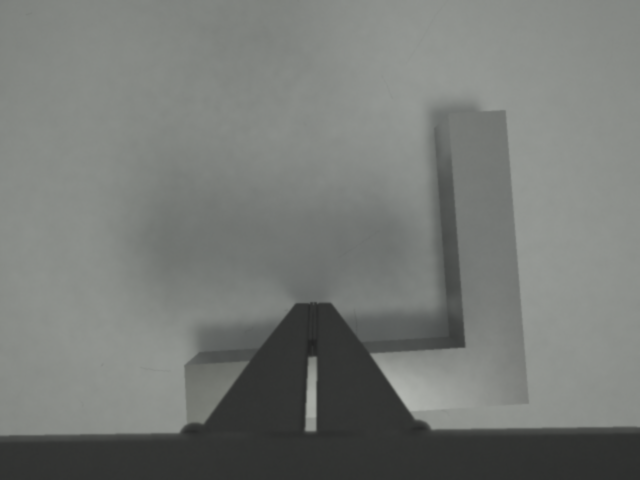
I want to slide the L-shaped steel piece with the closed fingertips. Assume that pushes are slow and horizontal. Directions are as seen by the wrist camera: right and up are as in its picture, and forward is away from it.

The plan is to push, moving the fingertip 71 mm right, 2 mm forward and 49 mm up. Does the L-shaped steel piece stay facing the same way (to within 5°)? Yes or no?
No
